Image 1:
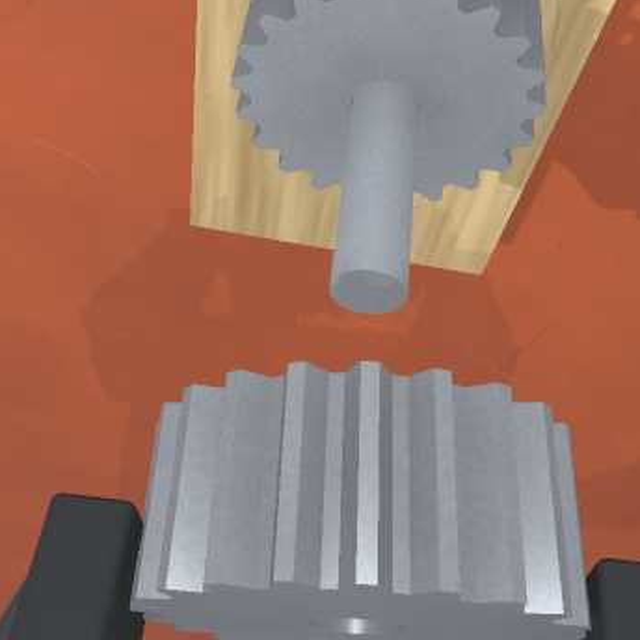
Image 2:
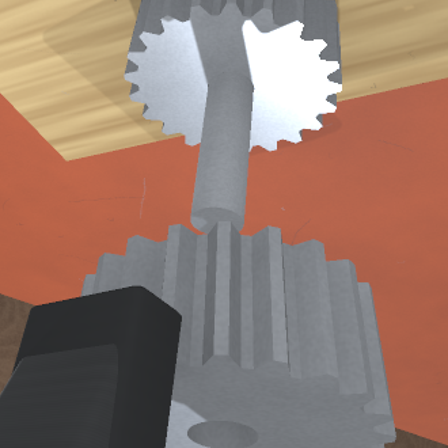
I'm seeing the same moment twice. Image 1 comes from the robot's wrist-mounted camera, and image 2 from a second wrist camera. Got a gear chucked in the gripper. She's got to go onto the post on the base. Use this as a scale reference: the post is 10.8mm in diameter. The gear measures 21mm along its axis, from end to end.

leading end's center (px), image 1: (360, 441)
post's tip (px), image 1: (368, 292)
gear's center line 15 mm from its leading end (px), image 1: (357, 567)
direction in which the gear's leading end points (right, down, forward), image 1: [0.06, -0.83, 0.56]
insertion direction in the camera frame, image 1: [0.13, -0.76, 0.64]
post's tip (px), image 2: (217, 222)
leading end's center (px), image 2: (225, 311)
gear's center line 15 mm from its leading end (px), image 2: (223, 394)
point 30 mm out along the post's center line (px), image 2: (201, 372)
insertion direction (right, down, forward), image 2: [0.13, -0.76, 0.64]
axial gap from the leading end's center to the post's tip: 0.0197 m
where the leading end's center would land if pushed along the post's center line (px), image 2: (233, 216)
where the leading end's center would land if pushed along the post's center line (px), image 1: (371, 309)
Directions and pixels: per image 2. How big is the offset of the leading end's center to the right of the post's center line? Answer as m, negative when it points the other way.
0.0031
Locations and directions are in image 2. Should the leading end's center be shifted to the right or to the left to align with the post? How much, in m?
0.0031 m left
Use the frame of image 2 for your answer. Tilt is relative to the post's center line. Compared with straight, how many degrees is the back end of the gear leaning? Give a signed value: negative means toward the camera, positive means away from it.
-6.7°
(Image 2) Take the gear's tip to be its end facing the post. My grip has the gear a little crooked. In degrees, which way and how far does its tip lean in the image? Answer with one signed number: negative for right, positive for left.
3.3°
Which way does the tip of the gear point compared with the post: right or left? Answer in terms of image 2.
Left
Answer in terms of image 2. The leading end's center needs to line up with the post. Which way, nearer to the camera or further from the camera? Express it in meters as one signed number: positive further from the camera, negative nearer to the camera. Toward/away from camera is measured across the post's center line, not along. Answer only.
0.0029
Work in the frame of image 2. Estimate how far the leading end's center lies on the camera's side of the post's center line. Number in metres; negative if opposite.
0.0029
